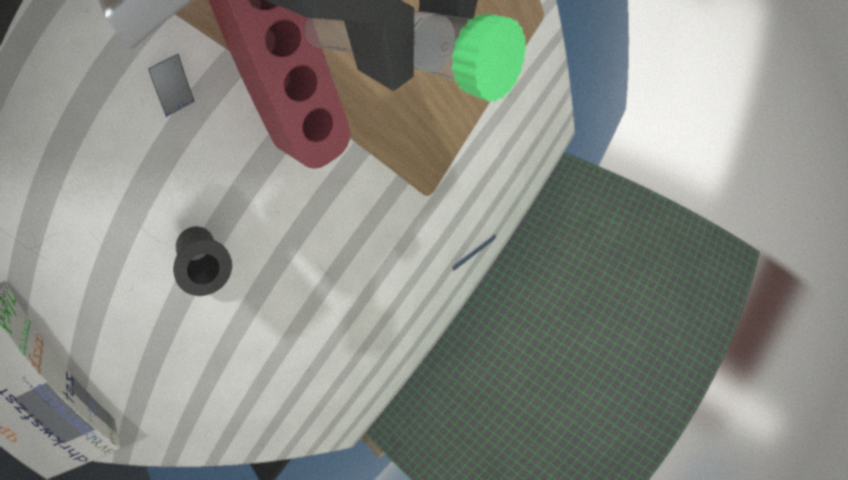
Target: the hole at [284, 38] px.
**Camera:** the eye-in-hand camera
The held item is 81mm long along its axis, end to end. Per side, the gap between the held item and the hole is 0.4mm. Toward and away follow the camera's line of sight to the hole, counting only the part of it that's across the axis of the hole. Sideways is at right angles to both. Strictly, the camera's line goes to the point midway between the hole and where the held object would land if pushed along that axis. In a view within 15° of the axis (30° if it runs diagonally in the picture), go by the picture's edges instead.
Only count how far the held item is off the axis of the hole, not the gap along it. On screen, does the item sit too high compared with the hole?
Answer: Yes
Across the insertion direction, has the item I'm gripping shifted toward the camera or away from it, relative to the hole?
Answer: It has shifted away from the camera.
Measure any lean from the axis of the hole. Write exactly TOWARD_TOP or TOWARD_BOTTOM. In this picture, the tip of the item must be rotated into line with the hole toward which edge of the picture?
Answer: TOWARD_BOTTOM
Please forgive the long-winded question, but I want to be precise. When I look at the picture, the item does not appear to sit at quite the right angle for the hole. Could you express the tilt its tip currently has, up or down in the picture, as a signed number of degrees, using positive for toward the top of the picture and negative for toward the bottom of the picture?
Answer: +6°
